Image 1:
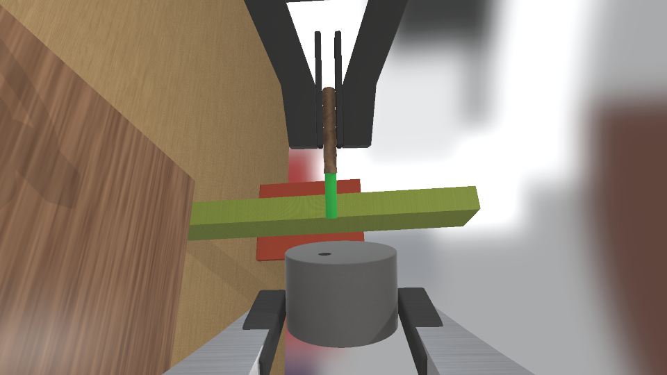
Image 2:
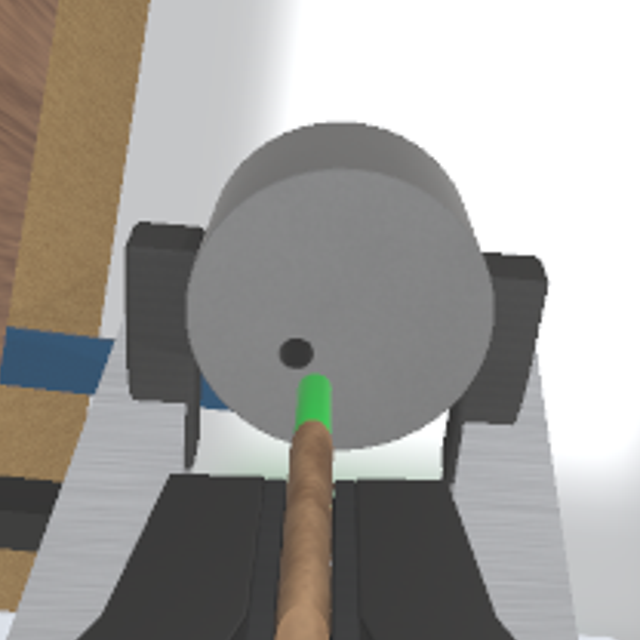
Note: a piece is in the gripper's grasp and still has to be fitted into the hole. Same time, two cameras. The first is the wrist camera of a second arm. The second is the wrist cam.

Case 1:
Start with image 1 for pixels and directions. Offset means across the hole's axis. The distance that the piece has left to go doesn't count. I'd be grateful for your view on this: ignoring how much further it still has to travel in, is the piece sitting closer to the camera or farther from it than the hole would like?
farther
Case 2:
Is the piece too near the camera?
No
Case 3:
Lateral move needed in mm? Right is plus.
-2.5 mm
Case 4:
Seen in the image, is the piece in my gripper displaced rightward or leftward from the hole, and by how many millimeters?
Rightward, 2.5 mm
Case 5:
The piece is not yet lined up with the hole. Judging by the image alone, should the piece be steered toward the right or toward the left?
Toward the left
